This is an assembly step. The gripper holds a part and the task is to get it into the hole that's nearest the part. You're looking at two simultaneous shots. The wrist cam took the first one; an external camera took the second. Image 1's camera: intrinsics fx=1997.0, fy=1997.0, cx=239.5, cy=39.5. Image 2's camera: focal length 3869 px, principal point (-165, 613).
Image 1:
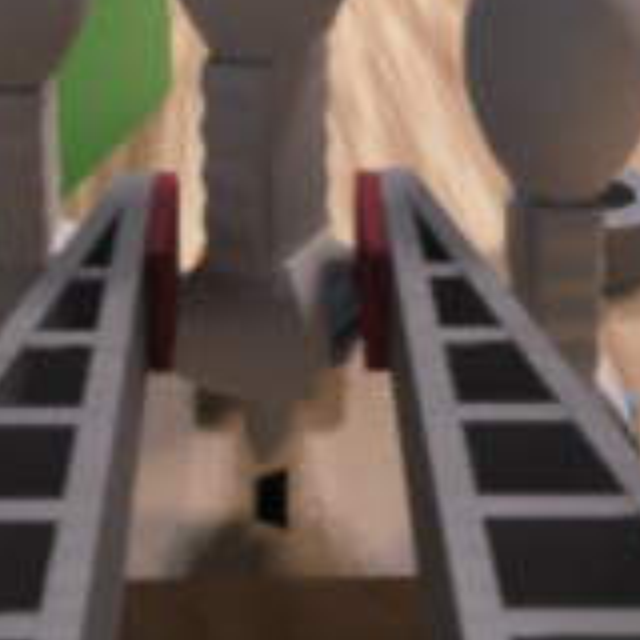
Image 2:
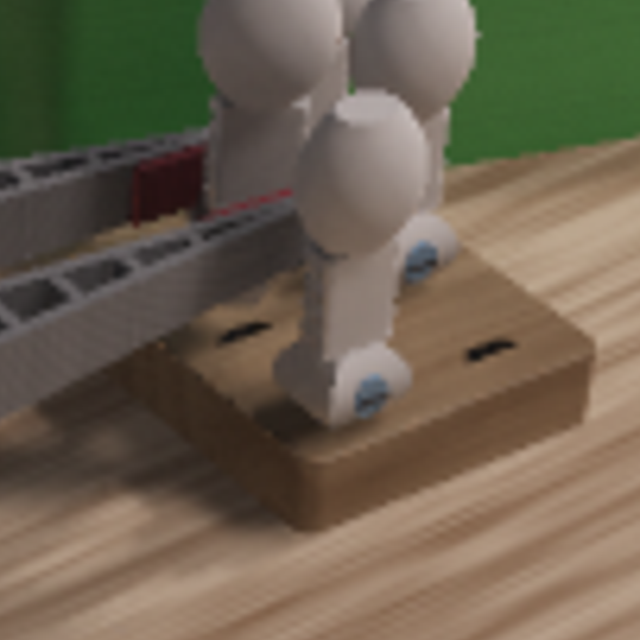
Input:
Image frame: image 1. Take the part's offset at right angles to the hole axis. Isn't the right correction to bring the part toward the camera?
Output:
No
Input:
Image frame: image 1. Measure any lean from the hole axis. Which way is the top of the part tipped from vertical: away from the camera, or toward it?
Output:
away
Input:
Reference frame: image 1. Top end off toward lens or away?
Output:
away
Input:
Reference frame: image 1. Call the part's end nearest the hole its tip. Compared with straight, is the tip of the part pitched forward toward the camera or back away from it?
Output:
The tip is pitched forward toward the camera.
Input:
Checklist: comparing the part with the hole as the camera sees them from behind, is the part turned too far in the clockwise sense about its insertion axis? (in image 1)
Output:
Yes
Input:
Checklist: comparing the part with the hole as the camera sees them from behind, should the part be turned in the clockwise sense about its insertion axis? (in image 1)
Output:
No
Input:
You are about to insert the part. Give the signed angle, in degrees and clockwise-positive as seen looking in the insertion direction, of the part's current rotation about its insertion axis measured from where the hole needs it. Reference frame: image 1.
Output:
+25°
